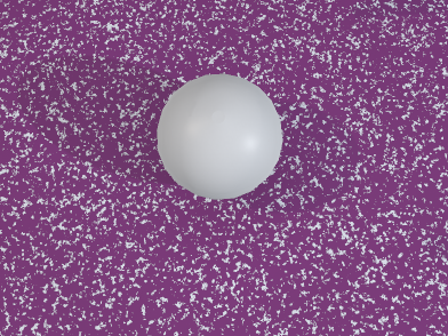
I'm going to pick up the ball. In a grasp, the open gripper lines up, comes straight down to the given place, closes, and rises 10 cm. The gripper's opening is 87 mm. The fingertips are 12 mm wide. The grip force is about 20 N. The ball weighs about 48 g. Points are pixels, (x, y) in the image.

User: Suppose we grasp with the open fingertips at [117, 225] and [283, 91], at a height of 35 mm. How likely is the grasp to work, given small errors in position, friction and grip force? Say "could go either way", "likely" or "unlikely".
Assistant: could go either way
